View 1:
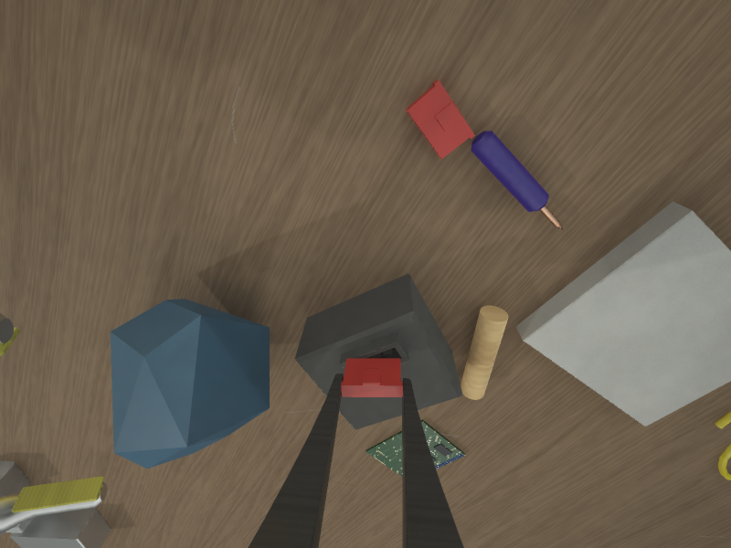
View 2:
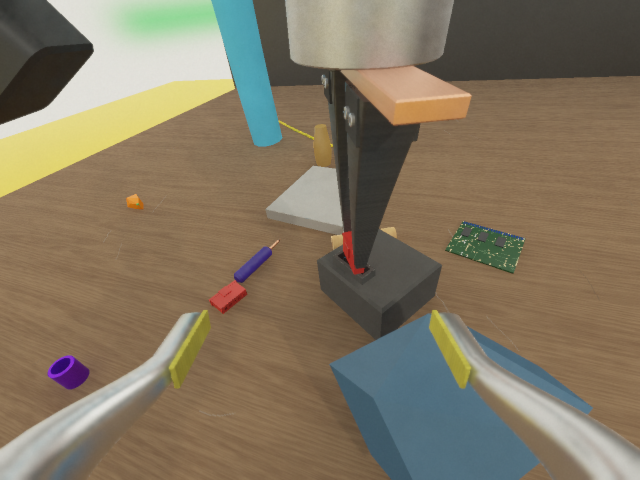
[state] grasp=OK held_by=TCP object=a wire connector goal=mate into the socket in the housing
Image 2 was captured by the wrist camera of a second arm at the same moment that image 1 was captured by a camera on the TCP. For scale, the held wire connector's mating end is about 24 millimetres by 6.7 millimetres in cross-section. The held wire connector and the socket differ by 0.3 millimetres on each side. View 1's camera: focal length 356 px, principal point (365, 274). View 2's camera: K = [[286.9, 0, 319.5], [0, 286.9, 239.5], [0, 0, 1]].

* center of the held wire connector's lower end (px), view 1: (373, 363)
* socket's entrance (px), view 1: (373, 362)
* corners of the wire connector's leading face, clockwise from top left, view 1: (346, 358), (400, 357), (400, 368), (348, 368)
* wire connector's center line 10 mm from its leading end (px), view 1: (372, 380)
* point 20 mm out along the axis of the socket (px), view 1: (372, 397)
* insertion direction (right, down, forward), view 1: [0.04, -0.50, 0.86]
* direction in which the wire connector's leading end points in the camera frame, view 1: [0.07, -0.54, 0.84]
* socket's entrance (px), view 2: (353, 262)
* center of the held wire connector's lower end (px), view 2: (352, 261)
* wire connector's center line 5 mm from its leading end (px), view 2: (353, 255)
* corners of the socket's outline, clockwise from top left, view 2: (337, 255), (345, 250), (370, 268), (362, 274)
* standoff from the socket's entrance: 1 mm
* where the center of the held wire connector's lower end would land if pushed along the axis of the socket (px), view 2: (352, 262)
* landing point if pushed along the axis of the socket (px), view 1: (373, 361)

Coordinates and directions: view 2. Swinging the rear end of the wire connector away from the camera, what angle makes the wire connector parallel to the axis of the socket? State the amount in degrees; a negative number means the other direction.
+1.2

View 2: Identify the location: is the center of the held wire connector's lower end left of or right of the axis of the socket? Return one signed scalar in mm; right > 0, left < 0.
0

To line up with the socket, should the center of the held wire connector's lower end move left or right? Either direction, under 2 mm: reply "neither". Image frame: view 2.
neither

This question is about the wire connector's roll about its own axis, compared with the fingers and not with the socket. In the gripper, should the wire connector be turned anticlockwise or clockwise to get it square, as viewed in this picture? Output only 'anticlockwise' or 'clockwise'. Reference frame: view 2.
clockwise

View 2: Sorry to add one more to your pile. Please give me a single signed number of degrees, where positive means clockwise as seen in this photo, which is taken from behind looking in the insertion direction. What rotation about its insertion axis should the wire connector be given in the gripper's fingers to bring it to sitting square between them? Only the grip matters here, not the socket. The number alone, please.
5.3

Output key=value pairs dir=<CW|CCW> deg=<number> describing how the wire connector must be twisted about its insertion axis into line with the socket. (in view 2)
dir=CCW deg=24.4

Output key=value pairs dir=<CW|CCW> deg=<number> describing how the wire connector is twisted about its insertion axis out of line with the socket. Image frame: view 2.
dir=CW deg=24.4

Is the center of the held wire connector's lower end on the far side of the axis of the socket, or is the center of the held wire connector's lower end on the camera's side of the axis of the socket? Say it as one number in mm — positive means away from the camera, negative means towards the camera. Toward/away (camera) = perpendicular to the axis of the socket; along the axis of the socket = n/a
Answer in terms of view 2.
0
